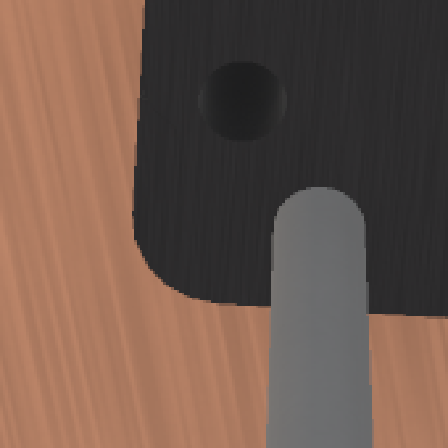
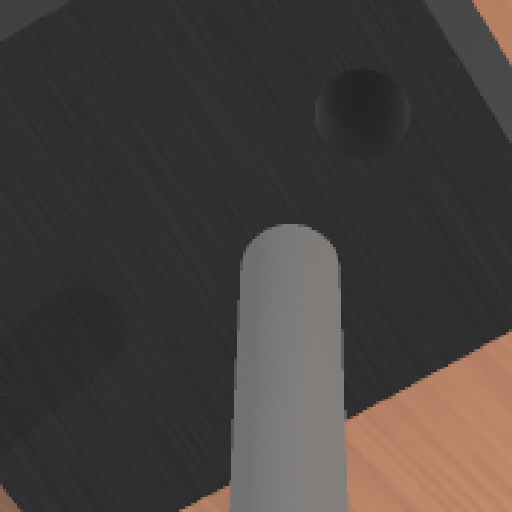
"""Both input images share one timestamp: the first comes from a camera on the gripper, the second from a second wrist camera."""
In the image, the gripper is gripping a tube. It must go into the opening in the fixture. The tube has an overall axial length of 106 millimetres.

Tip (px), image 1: [319, 228]
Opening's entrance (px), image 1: [242, 101]
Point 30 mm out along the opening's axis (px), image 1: [238, 256]
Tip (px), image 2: [290, 270]
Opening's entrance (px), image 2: [362, 114]
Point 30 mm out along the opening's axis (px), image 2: [362, 251]
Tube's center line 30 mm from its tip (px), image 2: [289, 450]
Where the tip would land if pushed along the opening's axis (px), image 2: [297, 155]
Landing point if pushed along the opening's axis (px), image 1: [314, 102]
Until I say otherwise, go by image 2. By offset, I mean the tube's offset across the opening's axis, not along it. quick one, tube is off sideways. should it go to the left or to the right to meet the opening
to the right
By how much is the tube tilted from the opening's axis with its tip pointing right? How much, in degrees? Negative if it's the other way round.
-1
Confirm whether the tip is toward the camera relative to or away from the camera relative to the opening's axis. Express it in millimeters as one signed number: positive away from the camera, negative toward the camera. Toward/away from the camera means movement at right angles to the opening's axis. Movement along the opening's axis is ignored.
4
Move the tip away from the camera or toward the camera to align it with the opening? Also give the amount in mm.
Toward, 4 mm
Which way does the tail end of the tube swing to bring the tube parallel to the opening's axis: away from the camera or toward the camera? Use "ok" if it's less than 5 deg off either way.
ok
